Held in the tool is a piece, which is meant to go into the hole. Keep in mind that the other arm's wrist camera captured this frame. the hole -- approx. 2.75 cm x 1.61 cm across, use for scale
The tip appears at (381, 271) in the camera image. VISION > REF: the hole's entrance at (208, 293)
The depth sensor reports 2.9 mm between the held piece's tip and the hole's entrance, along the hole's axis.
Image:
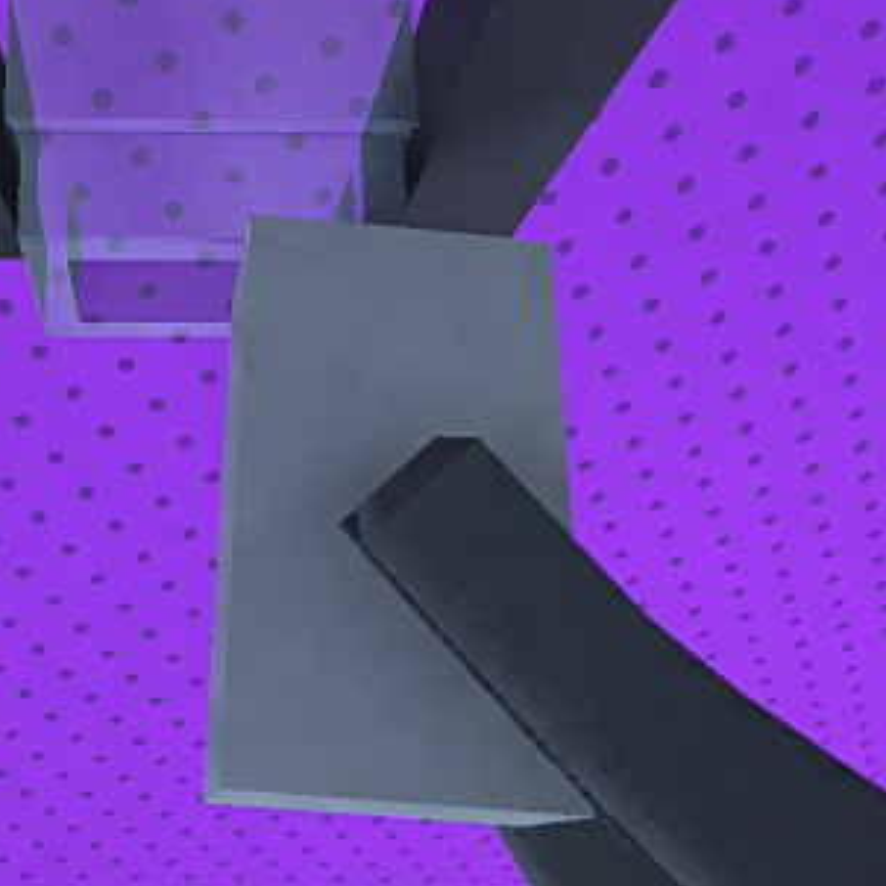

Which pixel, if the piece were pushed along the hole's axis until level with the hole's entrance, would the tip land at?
(379, 241)
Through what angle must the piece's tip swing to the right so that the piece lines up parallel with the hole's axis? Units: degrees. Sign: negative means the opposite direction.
-4
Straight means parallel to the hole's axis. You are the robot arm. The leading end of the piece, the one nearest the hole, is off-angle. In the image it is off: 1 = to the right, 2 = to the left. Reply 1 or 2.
1
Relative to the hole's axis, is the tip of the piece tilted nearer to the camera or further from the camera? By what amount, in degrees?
further, 7°
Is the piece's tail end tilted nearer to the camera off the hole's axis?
yes
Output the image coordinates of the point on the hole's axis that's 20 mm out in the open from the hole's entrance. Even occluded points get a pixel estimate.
(211, 485)
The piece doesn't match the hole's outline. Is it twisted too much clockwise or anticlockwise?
clockwise
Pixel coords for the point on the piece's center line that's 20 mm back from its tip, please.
(382, 478)
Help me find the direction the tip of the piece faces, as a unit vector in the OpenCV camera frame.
[0.07, -0.92, 0.40]
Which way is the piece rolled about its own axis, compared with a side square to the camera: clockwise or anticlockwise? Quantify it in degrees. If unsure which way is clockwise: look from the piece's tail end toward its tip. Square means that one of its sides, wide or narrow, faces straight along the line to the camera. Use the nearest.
clockwise, 13°
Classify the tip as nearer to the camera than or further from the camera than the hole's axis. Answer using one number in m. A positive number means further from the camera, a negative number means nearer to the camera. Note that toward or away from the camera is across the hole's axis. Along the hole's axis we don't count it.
-0.0100
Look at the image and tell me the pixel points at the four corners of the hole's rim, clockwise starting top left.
(66, 259), (356, 260), (330, 323), (78, 322)
